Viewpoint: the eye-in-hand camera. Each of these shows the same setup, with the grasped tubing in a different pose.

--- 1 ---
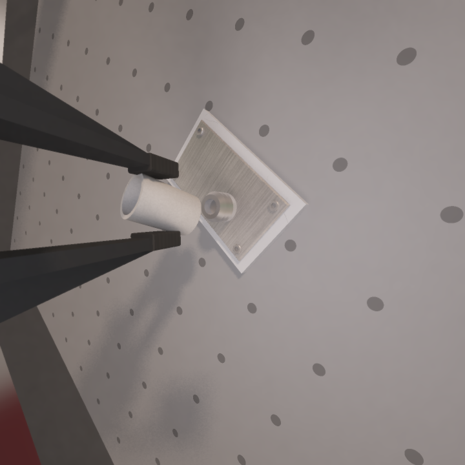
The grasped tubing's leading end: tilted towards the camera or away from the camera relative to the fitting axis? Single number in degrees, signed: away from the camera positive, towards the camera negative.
-11.6
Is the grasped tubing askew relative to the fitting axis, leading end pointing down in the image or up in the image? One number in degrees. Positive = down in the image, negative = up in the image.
16.4
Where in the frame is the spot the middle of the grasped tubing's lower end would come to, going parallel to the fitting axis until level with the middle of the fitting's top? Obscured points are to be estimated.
(204, 215)
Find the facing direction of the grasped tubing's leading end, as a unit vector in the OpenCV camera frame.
[0.68, 0.24, 0.69]

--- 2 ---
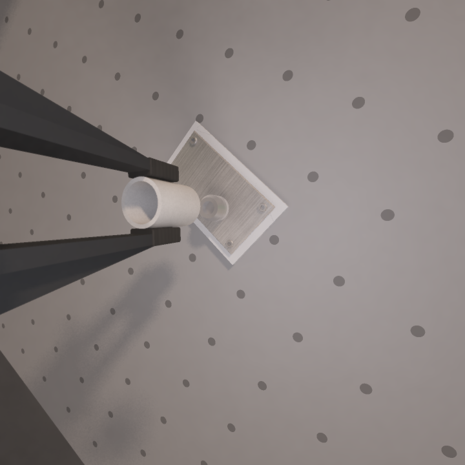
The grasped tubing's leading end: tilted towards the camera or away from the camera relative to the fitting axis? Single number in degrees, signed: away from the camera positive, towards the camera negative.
0.0
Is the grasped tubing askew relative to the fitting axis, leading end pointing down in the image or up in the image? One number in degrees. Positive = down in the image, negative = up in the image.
0.0
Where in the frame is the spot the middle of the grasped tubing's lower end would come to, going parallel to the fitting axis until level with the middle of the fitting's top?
(208, 207)
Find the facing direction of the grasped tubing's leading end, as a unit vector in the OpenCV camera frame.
[0.38, -0.06, 0.92]

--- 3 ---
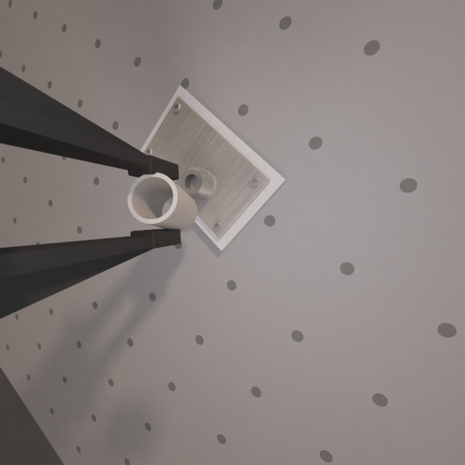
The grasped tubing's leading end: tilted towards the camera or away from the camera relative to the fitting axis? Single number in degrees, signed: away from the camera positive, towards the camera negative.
15.9
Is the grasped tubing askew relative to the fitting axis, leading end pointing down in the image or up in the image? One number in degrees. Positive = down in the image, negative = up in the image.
12.1
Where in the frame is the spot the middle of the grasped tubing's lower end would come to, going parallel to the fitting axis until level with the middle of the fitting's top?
(184, 212)
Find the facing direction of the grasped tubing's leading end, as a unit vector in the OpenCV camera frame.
[0.12, 0.11, 0.99]
